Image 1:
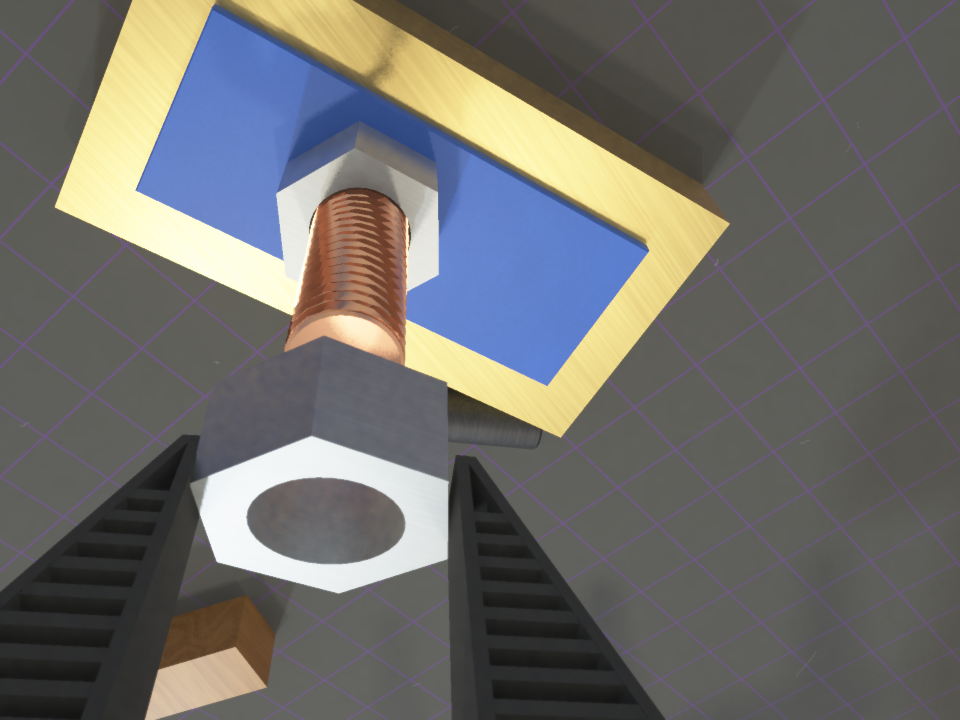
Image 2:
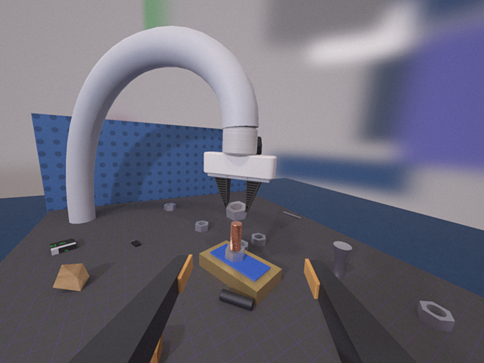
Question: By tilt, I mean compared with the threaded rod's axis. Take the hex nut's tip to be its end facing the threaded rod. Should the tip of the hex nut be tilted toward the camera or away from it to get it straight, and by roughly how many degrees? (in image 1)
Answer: Away from the camera, 14°
